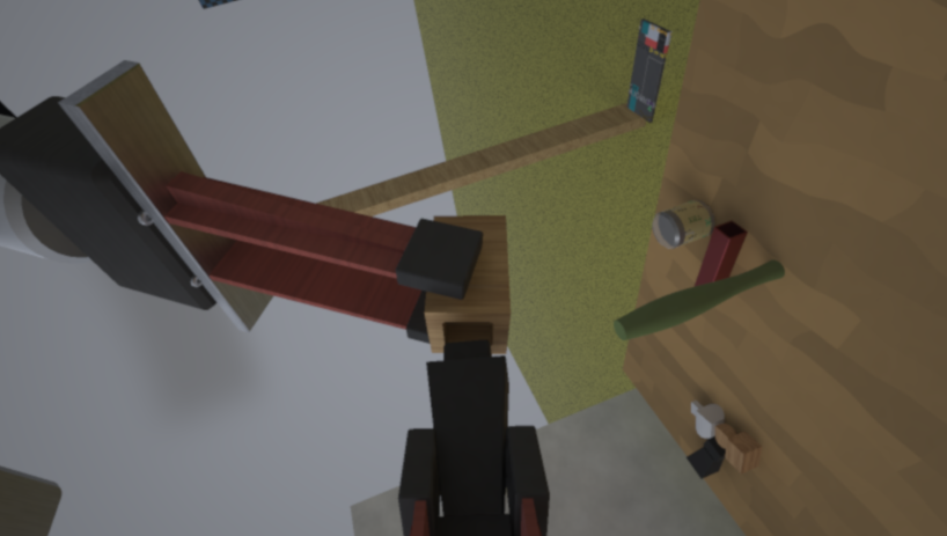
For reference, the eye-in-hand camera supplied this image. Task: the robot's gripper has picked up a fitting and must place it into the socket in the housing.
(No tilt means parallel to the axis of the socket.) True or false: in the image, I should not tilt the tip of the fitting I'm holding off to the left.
True
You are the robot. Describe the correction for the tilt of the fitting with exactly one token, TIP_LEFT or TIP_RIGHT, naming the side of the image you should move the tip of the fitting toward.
TIP_RIGHT
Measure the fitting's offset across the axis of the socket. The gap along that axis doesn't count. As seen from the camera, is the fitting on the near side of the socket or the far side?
far
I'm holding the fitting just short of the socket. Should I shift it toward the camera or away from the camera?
I should shift it toward the camera.
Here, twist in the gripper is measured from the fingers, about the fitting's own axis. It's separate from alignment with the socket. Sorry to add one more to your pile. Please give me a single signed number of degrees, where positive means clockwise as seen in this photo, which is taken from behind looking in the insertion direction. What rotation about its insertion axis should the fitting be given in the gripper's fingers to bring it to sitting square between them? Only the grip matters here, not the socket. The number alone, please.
6
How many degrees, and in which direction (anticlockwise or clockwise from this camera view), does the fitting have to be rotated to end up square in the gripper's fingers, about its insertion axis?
6°, clockwise
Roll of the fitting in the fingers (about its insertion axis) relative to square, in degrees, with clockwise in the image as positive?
-6°
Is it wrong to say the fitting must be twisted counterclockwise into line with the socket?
Yes
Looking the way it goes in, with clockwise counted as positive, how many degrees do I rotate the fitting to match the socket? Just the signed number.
+6
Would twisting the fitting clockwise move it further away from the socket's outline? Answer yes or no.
No
